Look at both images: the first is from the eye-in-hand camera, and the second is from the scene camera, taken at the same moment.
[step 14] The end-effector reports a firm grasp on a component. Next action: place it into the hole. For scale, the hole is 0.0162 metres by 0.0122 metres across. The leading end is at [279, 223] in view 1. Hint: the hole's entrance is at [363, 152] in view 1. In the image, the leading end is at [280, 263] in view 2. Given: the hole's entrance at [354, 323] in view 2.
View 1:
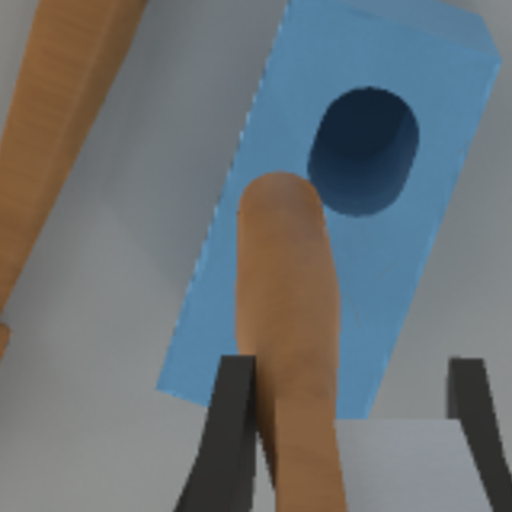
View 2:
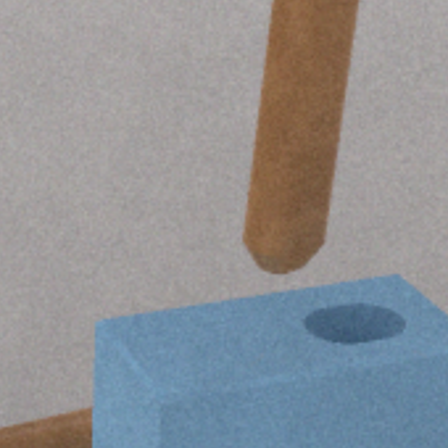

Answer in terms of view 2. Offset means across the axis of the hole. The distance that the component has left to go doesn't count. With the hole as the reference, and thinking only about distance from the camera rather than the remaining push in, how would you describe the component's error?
Further from the camera than the target
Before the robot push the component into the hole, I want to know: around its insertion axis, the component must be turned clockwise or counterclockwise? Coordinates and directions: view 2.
Clockwise
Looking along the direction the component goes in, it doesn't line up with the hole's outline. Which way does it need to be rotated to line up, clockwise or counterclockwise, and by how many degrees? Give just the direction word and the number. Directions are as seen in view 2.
clockwise 19
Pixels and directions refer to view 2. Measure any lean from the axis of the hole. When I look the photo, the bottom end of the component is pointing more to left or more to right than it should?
left
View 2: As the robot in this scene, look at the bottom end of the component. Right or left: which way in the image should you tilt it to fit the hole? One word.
right
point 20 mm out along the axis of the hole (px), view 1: [363, 188]
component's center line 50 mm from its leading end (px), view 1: [289, 331]
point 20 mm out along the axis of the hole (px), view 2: [363, 203]
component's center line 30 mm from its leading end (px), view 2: [304, 82]
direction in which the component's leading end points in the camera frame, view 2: [-0.09, 0.94, 0.32]
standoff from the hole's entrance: 8.4 mm
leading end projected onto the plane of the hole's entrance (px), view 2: [277, 312]
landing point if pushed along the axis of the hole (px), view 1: [282, 207]
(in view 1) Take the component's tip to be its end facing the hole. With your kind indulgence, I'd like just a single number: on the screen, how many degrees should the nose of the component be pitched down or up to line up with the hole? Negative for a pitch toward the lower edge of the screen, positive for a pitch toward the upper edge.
+2°
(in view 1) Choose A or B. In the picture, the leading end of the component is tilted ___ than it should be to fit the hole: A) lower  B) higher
A
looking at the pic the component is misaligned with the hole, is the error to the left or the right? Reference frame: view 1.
to the left
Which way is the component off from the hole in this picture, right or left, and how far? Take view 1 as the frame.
Left, 9.8 mm
